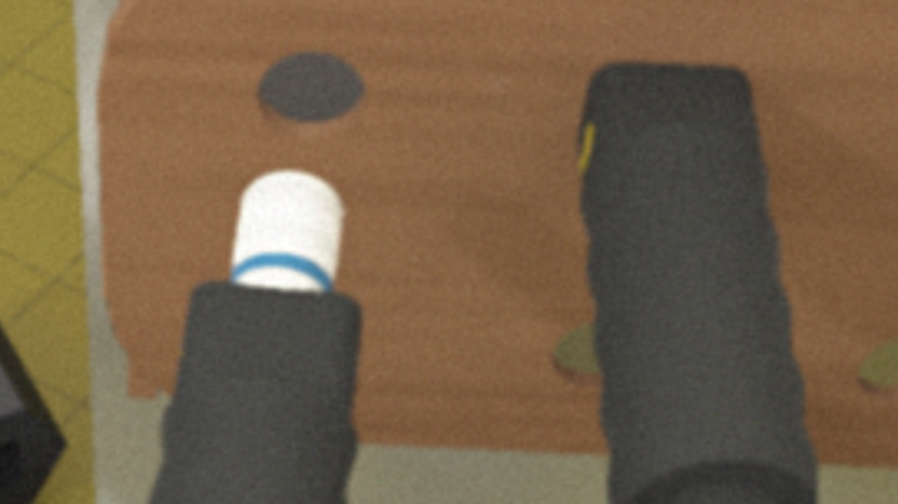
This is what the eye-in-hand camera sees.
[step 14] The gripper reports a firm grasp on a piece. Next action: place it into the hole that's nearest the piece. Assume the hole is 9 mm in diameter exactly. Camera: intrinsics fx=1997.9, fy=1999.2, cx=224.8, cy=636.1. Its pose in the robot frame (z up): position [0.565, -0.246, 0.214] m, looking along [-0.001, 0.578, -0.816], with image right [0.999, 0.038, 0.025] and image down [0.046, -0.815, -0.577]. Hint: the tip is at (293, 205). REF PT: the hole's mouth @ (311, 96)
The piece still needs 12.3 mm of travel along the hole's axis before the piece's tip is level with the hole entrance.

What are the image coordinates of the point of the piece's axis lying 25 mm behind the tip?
(254, 470)
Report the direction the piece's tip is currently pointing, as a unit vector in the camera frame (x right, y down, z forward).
[0.13, -0.88, 0.46]
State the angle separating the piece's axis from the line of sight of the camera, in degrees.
50 degrees
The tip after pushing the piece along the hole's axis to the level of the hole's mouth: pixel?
(296, 102)
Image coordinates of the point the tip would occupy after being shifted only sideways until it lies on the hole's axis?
(309, 199)
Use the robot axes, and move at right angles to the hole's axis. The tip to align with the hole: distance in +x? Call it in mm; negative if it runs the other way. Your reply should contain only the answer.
1.2
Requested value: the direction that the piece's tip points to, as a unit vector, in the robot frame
[0.09, 0.99, 0.14]
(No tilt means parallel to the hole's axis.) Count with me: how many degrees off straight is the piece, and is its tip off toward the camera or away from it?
8 degrees, toward the camera.
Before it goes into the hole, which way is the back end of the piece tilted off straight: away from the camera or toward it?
The back end is tilted 8° away from the camera.
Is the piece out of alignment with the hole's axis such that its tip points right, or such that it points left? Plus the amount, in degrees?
Right, 5 degrees
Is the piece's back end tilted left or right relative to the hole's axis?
Left
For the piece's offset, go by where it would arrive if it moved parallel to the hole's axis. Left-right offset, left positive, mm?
1.3 mm
